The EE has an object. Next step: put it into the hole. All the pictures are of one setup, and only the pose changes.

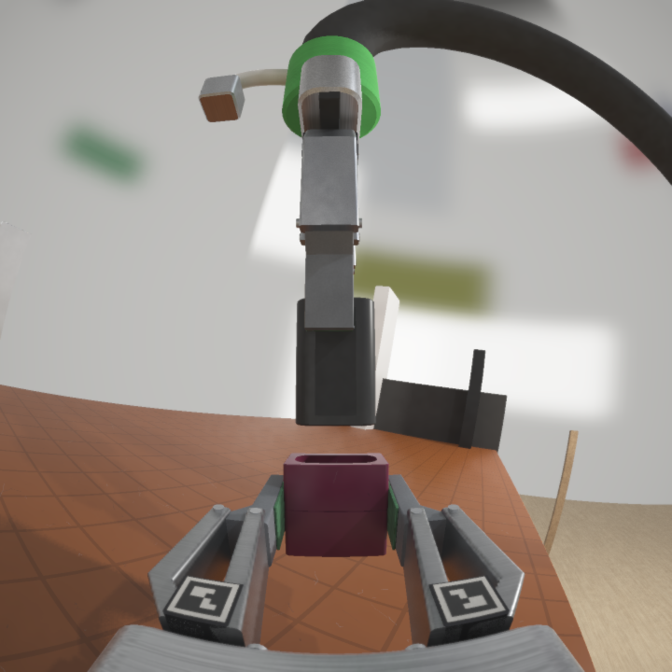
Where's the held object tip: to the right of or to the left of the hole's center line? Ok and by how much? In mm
Left, 0.2 mm
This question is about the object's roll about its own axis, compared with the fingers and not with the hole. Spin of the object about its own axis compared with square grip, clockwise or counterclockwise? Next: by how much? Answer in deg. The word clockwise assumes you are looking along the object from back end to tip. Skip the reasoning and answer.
0.0°
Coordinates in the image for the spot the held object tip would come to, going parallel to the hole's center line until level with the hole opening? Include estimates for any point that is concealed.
[335, 458]

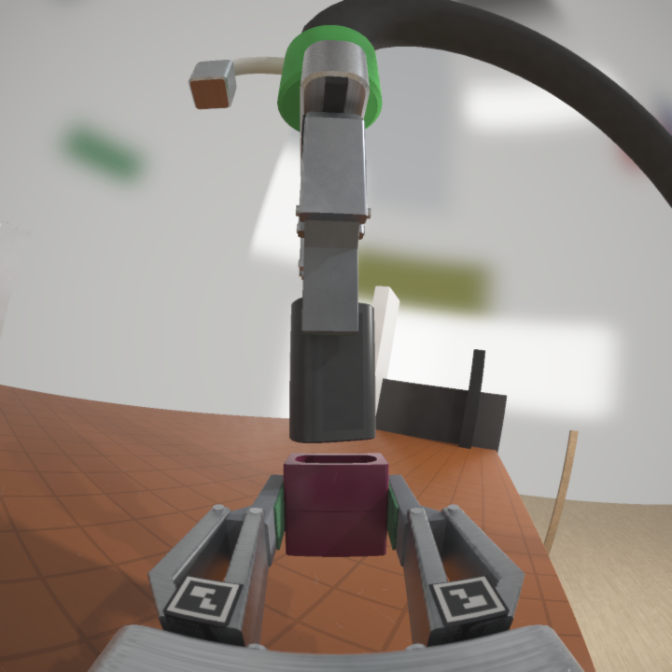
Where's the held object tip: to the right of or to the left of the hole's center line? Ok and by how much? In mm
Left, 1.2 mm
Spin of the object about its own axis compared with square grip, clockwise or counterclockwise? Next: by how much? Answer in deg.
Counterclockwise, 21.6°
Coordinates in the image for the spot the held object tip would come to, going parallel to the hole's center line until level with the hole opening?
[333, 465]

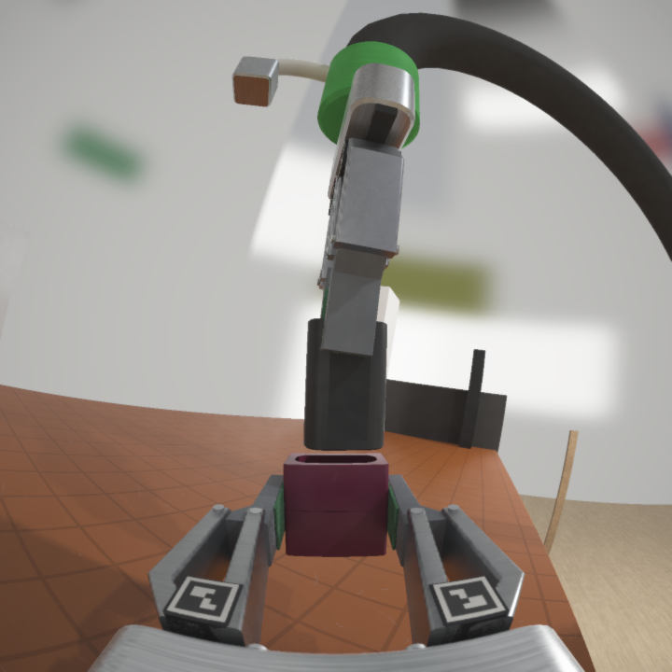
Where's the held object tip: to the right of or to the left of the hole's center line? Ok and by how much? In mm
Right, 3.6 mm
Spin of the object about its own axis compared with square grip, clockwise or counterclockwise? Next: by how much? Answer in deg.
Counterclockwise, 0.5°
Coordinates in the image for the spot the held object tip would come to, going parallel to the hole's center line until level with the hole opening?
[343, 458]

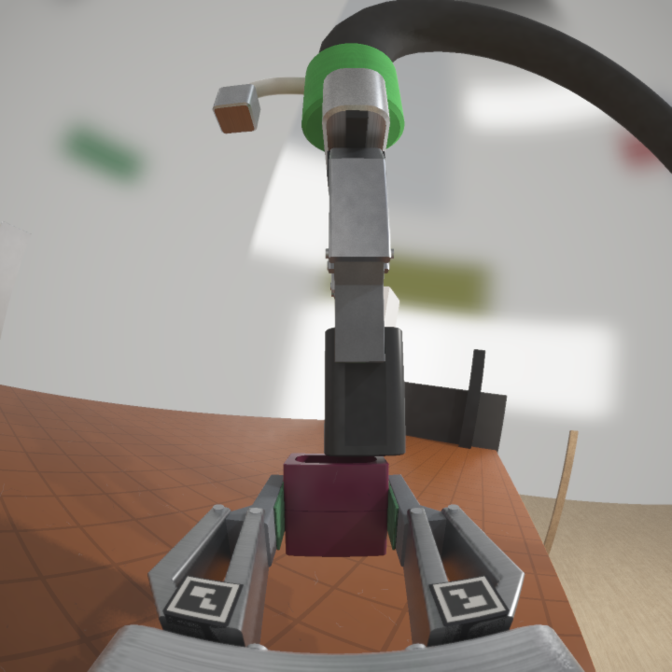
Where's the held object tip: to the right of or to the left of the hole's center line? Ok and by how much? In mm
Right, 13.8 mm
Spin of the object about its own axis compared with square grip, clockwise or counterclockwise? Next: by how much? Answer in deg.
0.0°
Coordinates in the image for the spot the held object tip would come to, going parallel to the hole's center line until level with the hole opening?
[364, 459]

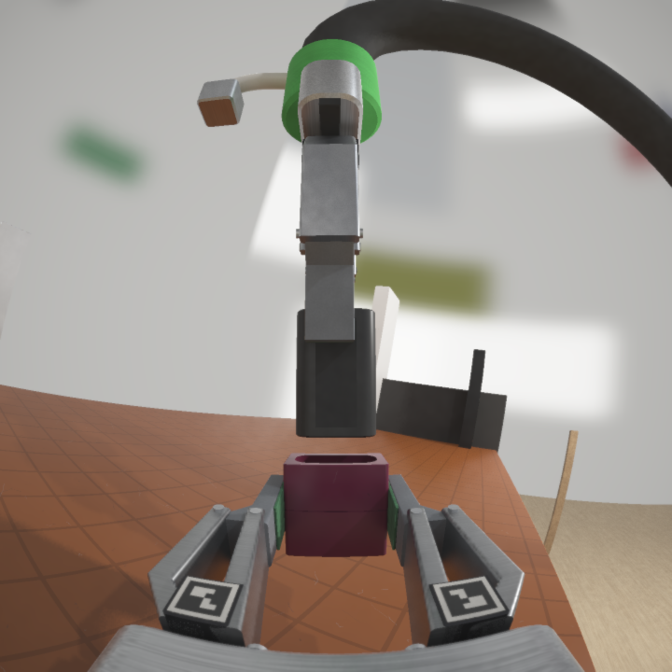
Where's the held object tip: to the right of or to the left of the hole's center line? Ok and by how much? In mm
0.0 mm
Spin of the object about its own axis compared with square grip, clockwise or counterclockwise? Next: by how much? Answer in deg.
0.0°
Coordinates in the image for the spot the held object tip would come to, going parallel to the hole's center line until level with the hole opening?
[336, 458]

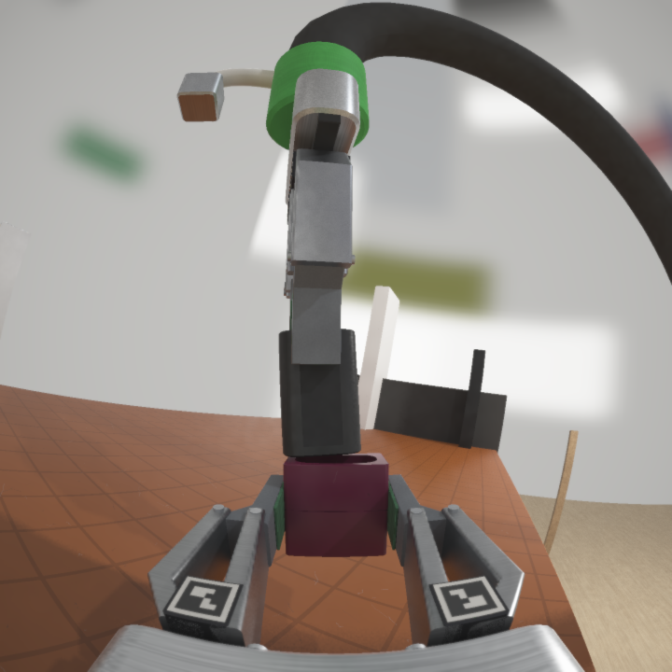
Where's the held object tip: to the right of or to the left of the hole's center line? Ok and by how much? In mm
Left, 6.9 mm
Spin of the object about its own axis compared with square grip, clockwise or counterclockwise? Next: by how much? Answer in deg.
Clockwise, 2.4°
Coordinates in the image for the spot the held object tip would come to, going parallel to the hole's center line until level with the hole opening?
[322, 457]

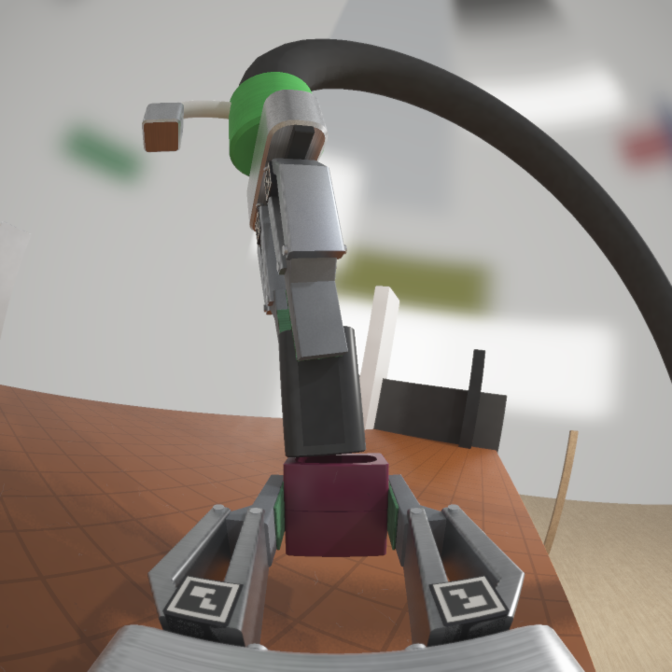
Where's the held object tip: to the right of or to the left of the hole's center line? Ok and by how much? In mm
Left, 5.0 mm
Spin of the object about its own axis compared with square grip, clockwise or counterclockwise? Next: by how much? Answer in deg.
Clockwise, 18.0°
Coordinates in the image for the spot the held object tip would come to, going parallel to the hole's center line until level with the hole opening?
[325, 459]
